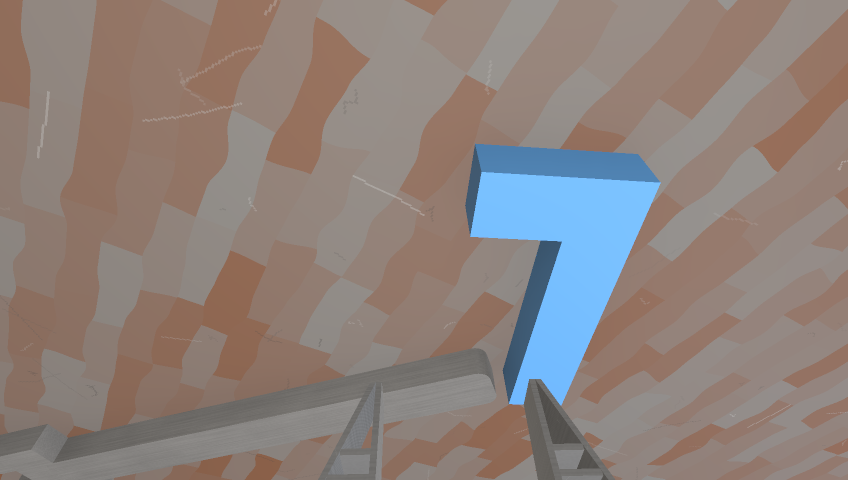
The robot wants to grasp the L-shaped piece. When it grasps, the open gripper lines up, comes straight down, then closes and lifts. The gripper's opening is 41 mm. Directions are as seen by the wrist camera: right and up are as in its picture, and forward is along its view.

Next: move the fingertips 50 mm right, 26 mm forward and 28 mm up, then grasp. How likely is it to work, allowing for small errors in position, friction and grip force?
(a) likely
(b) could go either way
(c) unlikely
b

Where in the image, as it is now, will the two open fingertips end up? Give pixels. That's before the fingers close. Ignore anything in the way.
(536, 287) and (655, 285)
